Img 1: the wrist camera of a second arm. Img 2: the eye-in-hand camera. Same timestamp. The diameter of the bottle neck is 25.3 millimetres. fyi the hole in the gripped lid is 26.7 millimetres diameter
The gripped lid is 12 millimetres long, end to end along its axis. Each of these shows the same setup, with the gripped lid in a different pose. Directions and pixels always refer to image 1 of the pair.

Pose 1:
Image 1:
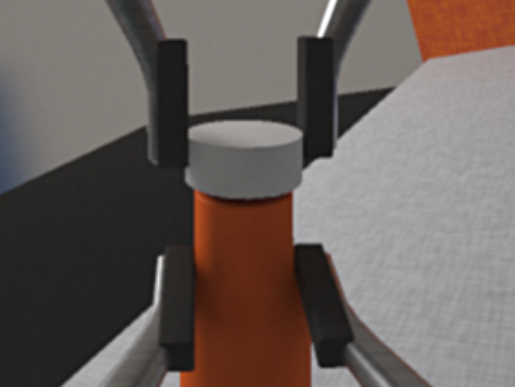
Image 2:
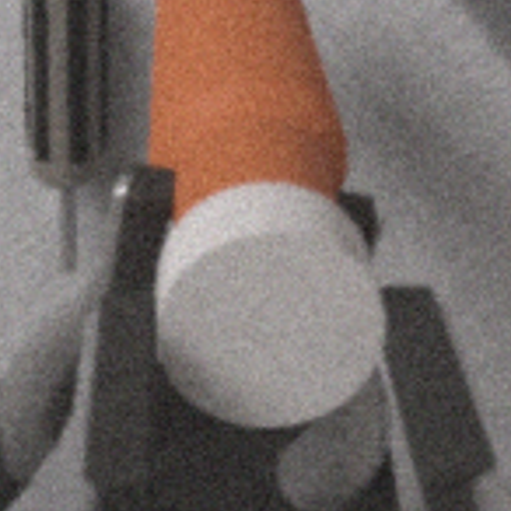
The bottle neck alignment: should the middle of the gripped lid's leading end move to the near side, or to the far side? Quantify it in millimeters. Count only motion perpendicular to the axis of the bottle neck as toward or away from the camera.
0 mm
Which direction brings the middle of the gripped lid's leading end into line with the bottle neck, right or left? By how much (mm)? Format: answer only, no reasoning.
0 mm
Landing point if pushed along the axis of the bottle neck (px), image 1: (243, 189)
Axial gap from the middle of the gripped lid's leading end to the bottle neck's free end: 3 mm

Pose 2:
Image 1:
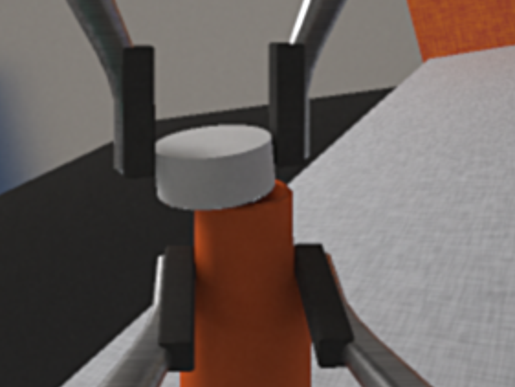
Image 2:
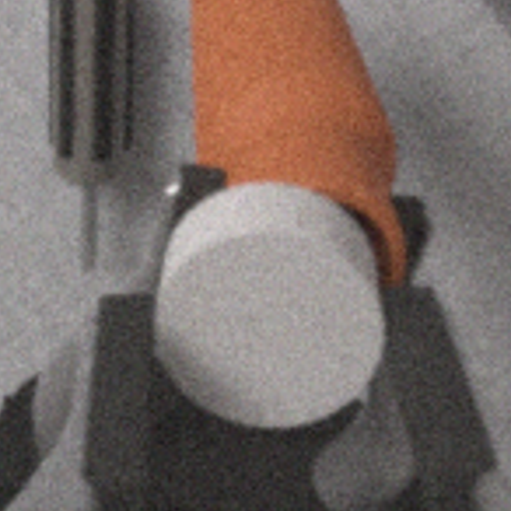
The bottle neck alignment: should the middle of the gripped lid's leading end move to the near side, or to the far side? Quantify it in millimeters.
Far side, 2 mm
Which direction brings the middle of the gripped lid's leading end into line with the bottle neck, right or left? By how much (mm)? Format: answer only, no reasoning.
Right, 7 mm
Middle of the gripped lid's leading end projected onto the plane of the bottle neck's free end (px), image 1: (216, 192)
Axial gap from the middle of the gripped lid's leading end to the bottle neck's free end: 2 mm
